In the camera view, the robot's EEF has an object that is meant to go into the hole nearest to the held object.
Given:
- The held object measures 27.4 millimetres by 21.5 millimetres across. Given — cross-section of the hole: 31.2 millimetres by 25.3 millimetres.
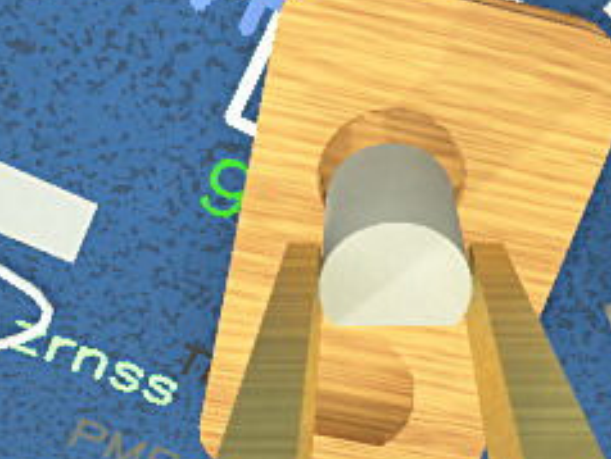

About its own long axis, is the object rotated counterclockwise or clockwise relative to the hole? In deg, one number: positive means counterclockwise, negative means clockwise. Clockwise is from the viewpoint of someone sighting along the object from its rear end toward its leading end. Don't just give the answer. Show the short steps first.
Across its leading end, its midline runs from (326, 201) to (453, 201)
Matched to the hole, that would run from (328, 188) to (451, 215)
So it's rolled about 14° counterclockwise
Final answer: 14
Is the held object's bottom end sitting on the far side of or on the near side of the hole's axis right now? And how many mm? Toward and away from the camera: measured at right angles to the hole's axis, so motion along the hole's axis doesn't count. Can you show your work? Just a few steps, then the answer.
Leading end at (390, 201), hole at (391, 179)
Gap along the axis ≈ 6.1 mm
Pushed straight in, it lands at (389, 189)
Its miss has a component of 9.9 px to the far side
Scale that way ≈ 4.1 px/mm
Offset = 9.9 / 4.1 = 2.4 mm
Final answer: far side, 2.4 mm
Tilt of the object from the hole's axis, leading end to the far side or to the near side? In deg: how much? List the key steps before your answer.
If it were straight, the object would be seen about 27° from end-on
It's seen about 27° from end-on
Its rear end leans 27 - 27 = 0°
Final answer: 0°
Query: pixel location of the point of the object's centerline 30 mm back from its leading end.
(394, 275)
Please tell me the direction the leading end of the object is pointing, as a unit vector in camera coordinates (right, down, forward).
[0.00, -0.50, 0.87]
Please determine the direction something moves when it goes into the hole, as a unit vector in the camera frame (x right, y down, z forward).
[0.00, -0.50, 0.87]
